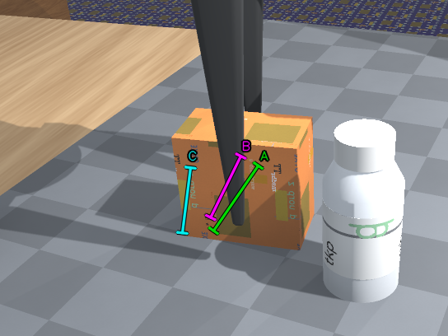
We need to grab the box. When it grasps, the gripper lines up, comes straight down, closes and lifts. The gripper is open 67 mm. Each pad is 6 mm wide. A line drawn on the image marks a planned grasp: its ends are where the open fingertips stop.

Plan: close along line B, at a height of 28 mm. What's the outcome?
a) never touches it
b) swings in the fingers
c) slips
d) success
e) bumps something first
d
